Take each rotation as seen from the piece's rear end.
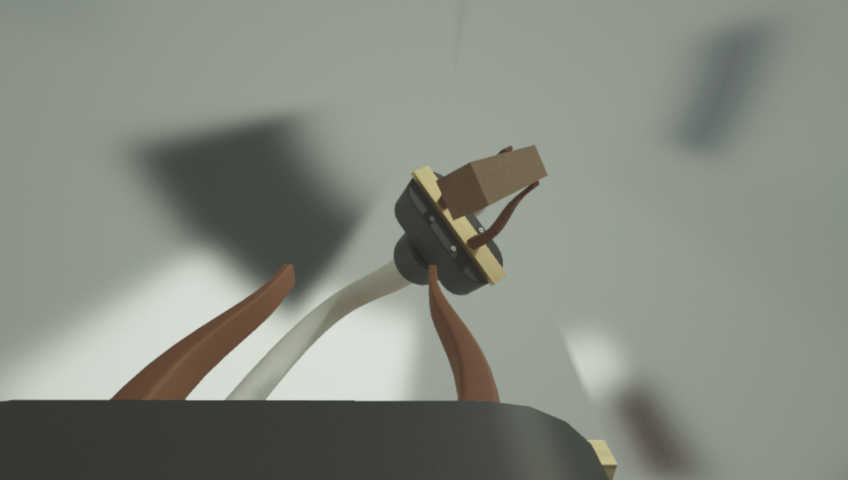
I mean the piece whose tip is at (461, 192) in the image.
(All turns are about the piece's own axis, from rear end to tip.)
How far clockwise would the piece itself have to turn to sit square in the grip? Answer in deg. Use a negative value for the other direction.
14
